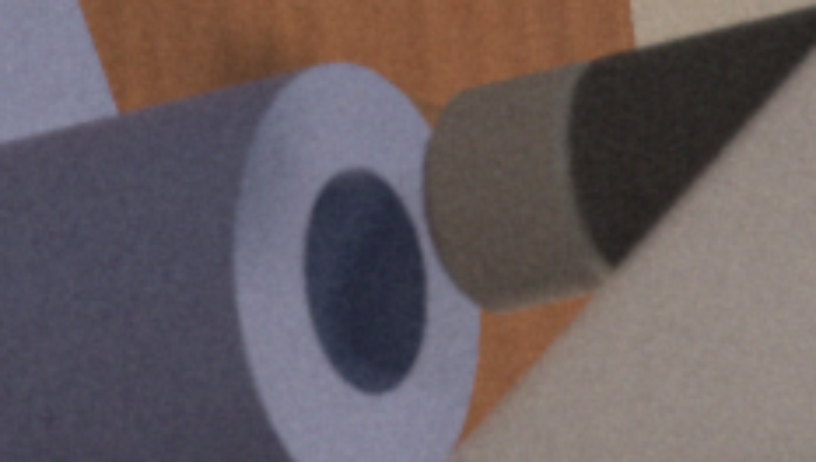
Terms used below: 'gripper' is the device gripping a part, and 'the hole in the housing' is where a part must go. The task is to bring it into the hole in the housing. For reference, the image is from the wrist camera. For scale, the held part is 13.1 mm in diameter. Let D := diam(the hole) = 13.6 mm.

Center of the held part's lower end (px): (471, 203)
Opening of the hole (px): (368, 279)
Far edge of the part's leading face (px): (515, 194)
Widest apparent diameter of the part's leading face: 193 px
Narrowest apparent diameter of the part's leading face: 93 px
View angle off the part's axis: 63°
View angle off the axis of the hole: 60°
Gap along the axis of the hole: 9.5 mm
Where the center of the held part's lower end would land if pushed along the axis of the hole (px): (320, 239)
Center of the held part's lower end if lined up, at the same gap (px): (516, 244)
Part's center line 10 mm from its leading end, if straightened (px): (634, 165)
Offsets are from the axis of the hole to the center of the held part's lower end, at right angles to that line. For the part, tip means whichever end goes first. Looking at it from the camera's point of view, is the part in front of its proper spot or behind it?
front
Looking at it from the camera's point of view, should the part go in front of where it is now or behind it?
behind
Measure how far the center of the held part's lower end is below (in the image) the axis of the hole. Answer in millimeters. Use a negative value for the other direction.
-2.9
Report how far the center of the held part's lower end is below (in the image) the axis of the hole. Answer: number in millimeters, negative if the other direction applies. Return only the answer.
-2.9
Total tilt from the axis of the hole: 0°
